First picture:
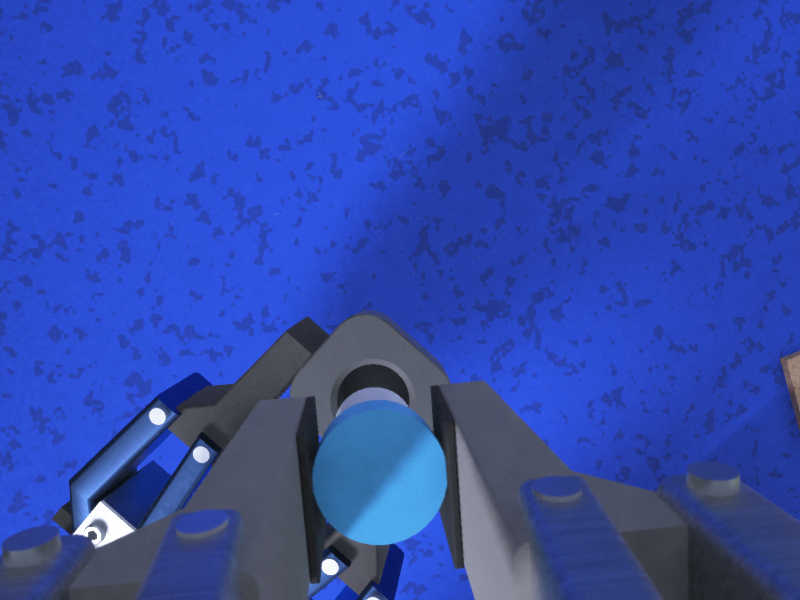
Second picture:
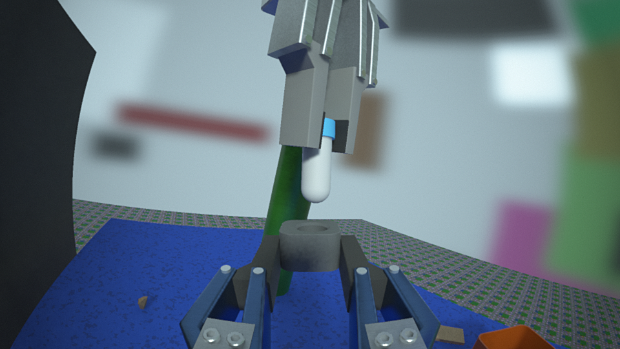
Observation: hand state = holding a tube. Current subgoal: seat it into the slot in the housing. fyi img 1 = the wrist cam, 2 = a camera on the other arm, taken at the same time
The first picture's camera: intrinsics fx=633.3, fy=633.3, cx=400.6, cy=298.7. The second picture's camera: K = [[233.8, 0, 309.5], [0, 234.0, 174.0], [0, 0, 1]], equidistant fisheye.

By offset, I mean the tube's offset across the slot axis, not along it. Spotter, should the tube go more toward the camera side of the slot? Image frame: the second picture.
No

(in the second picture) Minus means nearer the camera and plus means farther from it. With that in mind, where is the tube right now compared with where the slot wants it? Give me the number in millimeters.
-0.6 mm

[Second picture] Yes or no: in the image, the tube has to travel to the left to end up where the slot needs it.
Yes

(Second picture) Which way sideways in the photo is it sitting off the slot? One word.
right

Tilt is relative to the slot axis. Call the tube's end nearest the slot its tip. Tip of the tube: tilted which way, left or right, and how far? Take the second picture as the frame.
1.9° to the left

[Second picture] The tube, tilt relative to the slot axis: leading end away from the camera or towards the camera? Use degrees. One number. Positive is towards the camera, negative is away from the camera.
+4.1

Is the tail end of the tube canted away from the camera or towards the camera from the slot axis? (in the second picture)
away
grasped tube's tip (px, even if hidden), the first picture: (373, 420)
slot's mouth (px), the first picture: (372, 401)
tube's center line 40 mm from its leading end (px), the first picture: (378, 465)
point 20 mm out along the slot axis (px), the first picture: (368, 418)
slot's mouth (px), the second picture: (312, 226)
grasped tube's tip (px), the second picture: (315, 202)
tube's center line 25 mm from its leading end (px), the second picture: (316, 159)
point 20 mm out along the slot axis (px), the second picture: (312, 192)
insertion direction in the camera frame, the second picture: [0.00, 1.00, 0.05]
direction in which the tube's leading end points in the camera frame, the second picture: [-0.04, 1.00, -0.02]
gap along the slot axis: 14.2 mm
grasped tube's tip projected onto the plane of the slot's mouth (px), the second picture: (315, 227)
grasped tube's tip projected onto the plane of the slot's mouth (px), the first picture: (376, 407)

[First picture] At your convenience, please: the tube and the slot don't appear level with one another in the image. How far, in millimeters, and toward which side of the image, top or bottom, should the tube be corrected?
Toward the top, 1.6 mm

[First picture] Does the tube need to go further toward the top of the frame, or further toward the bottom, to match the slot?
Further toward the top

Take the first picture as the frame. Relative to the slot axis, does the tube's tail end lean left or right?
right

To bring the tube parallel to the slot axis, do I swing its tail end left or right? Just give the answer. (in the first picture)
left
